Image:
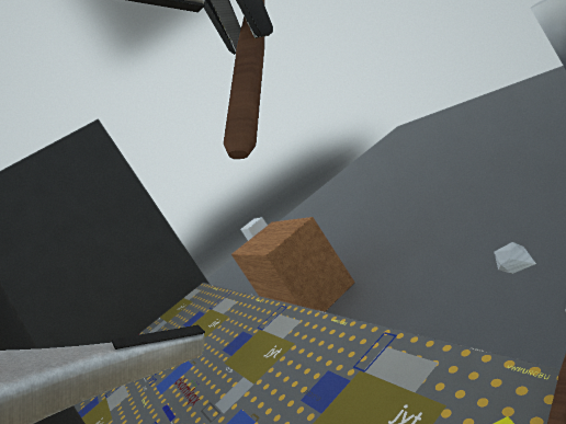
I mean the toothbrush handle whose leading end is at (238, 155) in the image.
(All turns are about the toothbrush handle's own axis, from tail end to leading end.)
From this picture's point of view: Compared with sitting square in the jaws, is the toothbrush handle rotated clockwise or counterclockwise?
clockwise
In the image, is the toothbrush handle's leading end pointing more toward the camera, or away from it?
toward
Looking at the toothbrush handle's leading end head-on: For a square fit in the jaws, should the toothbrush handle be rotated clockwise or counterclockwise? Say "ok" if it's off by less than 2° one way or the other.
counterclockwise
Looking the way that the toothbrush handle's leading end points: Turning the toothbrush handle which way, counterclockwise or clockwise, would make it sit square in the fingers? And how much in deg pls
clockwise, 29.5°
